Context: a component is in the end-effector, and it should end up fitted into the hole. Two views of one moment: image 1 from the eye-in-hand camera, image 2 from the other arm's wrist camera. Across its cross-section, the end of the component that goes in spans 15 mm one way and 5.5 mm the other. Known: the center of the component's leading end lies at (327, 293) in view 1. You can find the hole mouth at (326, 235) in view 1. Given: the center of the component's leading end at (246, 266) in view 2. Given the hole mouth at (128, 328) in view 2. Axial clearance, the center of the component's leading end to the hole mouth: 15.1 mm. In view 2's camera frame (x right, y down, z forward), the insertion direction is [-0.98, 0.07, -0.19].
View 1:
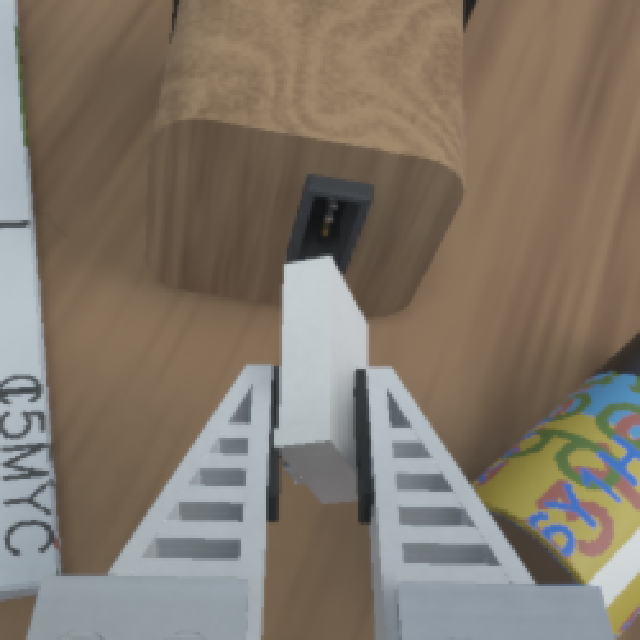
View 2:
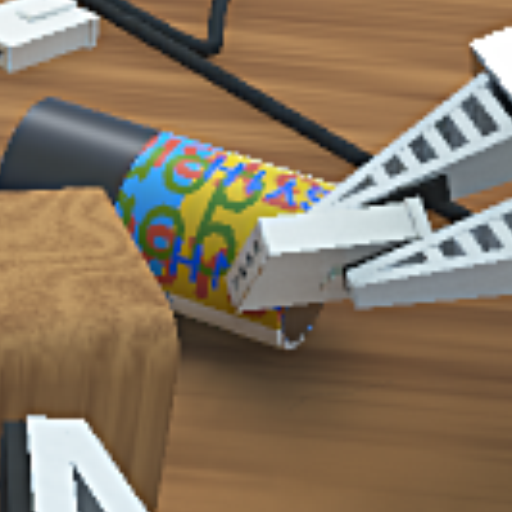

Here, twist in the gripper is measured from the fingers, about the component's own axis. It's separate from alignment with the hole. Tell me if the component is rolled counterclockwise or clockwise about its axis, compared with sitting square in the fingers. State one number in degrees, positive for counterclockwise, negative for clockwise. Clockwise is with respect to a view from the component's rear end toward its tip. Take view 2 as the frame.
20

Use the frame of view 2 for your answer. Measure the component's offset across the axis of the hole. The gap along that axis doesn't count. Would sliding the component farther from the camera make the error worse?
No

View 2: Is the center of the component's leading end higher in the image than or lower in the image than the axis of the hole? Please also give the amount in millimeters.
Higher, 7 mm

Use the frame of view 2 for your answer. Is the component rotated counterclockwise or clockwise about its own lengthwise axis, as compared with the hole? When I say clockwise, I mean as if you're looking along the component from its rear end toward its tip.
Counterclockwise

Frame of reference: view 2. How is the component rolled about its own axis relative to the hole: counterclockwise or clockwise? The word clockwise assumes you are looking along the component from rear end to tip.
Counterclockwise

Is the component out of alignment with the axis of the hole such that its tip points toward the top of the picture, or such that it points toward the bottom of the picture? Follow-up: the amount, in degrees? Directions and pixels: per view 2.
Down, 2°

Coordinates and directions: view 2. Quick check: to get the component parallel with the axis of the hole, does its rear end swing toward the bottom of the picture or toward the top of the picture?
Down

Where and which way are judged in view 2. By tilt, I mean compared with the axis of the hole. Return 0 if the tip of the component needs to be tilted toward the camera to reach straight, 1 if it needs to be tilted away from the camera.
1

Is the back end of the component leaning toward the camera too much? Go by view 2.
No
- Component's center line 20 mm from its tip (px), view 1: (326, 448)
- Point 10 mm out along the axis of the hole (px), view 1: (321, 298)
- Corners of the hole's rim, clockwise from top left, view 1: (314, 195), (361, 203), (337, 270), (295, 264)
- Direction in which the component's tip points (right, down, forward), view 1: [0.01, -0.87, 0.49]
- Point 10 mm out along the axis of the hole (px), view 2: (198, 323)
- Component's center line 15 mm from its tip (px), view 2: (349, 254)
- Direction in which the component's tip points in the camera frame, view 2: [-0.97, 0.12, -0.23]
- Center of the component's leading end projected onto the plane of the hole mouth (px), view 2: (137, 273)
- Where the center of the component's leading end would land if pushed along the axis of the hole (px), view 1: (335, 193)

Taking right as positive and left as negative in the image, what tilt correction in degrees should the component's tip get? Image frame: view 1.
3°

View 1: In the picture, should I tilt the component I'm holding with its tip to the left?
No
